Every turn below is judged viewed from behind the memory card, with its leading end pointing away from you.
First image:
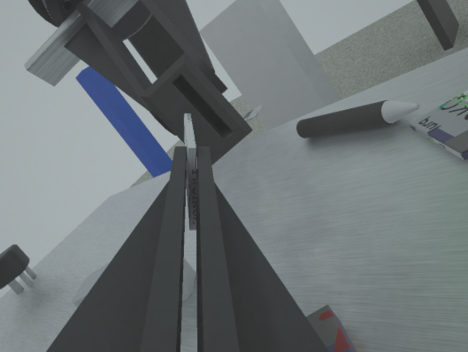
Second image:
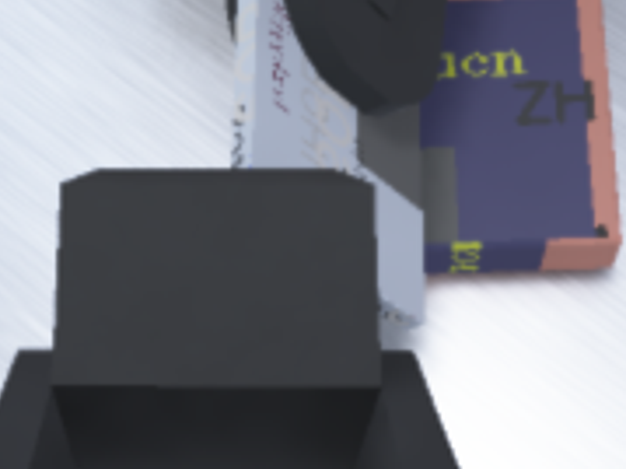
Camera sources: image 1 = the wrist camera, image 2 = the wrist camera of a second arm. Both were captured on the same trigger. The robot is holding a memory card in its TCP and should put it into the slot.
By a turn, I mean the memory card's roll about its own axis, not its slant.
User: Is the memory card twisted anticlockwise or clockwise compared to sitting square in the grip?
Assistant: Anticlockwise
